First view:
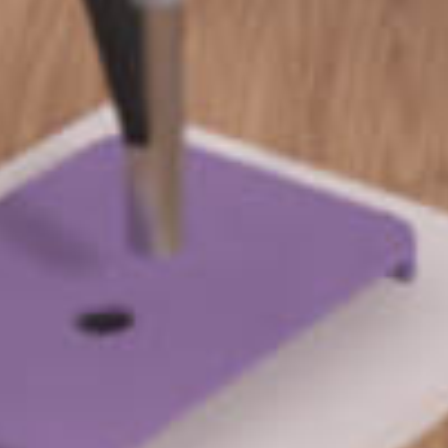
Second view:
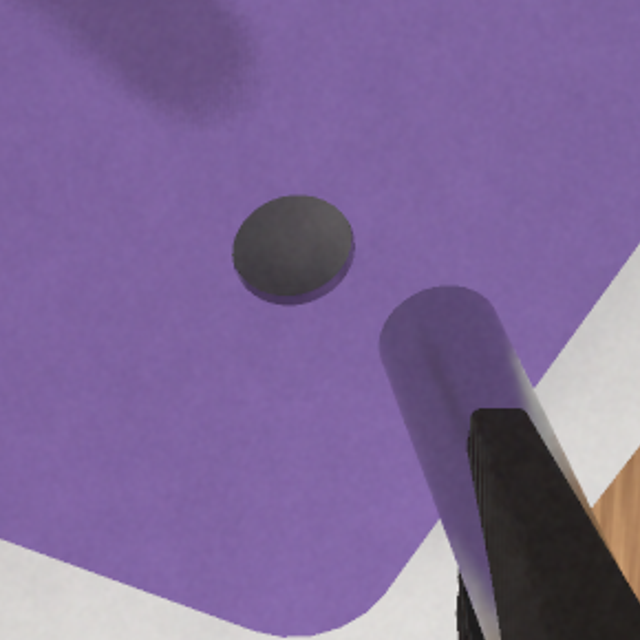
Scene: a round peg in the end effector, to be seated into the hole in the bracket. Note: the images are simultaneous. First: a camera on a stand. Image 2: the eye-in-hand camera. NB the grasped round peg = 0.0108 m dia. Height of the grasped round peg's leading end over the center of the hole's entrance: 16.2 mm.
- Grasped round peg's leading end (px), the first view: (157, 242)
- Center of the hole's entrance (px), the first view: (103, 318)
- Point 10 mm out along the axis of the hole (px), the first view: (100, 267)
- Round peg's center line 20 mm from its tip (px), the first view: (155, 141)
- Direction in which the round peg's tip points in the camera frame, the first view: [0.03, 0.95, 0.32]
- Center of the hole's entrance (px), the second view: (293, 251)
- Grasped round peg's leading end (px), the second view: (439, 339)
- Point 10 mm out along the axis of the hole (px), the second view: (309, 303)
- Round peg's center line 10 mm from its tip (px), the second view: (467, 404)
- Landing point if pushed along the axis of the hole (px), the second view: (404, 252)
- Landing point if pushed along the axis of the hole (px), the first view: (160, 323)
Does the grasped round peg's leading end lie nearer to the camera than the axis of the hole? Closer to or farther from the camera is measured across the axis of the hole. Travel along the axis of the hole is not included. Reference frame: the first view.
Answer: Yes
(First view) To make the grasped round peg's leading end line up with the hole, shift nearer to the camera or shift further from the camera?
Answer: Further
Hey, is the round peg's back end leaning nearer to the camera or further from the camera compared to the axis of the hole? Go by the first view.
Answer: Nearer
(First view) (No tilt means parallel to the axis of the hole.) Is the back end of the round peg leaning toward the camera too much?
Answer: Yes
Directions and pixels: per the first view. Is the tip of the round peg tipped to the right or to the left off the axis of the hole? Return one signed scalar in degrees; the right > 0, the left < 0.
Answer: -1
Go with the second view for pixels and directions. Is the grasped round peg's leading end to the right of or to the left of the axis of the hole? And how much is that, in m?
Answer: 0.0097 m right
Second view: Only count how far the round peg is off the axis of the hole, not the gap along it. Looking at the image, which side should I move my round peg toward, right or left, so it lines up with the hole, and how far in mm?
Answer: Left, 9.7 mm
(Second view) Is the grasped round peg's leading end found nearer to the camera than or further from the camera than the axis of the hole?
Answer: Further
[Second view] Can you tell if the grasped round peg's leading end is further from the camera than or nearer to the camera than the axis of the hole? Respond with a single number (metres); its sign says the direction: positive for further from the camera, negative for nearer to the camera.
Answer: 0.0041
